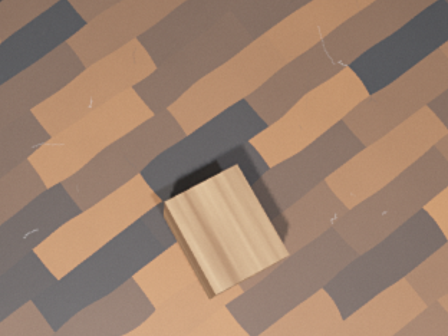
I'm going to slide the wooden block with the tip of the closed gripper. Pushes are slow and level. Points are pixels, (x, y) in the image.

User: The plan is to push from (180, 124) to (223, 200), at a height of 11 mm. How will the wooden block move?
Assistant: It slides, and turns clockwise by about 15° (seen from above).

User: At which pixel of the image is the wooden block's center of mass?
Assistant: (222, 234)

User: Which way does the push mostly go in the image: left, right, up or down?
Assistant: down
